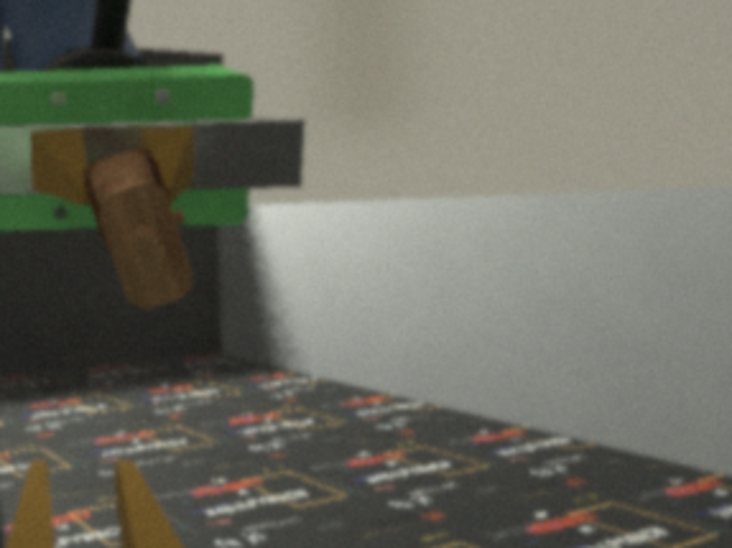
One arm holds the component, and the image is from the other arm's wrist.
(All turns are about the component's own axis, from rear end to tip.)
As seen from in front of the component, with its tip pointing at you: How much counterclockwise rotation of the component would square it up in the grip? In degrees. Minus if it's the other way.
-17
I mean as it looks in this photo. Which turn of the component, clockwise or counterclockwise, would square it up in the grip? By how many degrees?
Clockwise, 17 degrees
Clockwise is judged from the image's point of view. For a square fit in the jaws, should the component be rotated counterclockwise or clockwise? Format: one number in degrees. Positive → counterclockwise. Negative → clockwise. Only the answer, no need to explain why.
-17
